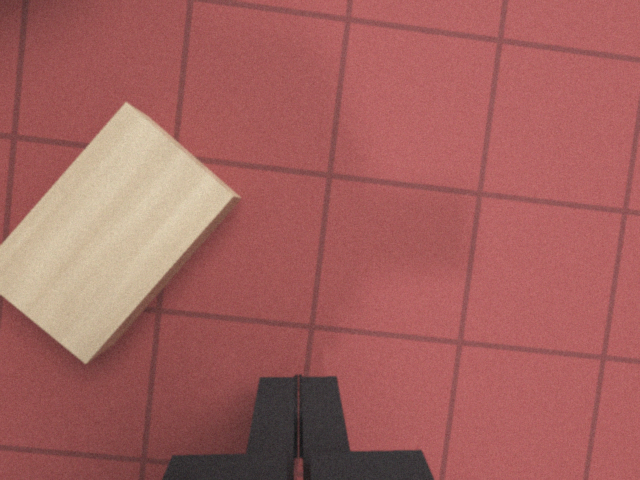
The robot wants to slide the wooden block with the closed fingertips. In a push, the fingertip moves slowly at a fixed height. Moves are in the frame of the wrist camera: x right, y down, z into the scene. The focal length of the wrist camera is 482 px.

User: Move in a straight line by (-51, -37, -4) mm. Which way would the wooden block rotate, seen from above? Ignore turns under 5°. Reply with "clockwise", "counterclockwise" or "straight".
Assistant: clockwise

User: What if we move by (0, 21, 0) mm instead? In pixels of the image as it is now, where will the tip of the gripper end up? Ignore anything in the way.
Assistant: (298, 476)
